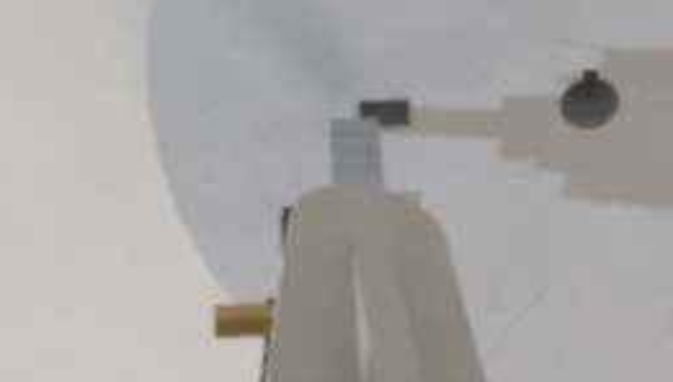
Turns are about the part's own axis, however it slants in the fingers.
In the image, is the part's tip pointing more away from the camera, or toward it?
away
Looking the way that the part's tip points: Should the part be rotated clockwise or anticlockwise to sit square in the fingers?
clockwise
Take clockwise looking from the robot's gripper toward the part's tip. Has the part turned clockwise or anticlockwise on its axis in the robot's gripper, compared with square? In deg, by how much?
11° anticlockwise
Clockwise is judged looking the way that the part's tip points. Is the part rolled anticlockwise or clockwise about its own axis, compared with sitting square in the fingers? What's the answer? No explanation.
anticlockwise
